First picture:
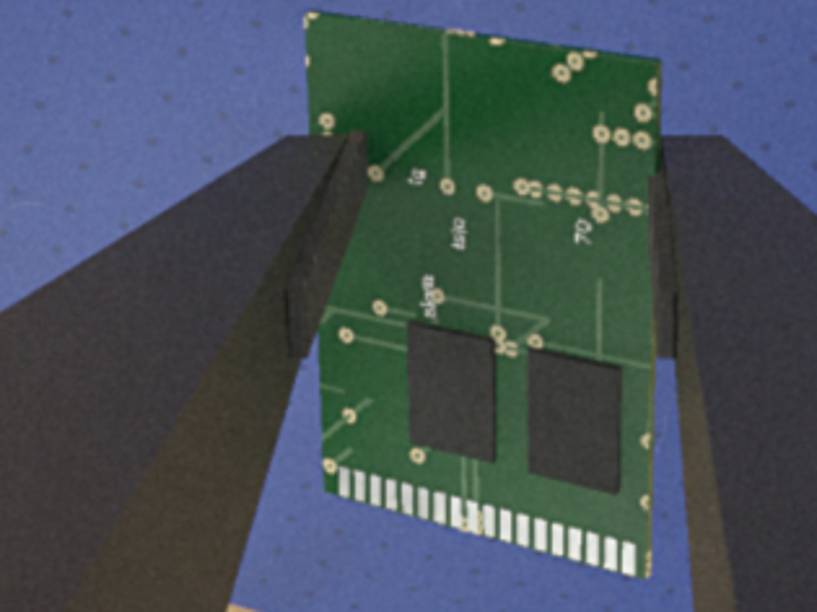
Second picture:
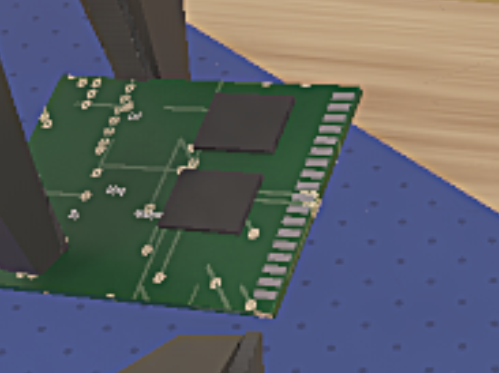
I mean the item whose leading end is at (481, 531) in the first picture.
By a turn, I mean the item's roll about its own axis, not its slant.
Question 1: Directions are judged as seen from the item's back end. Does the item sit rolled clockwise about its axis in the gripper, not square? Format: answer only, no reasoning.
Yes
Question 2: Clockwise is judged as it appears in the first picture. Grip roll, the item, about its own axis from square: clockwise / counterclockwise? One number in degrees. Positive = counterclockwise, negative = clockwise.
-22.1
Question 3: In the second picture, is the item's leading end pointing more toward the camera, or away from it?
Toward
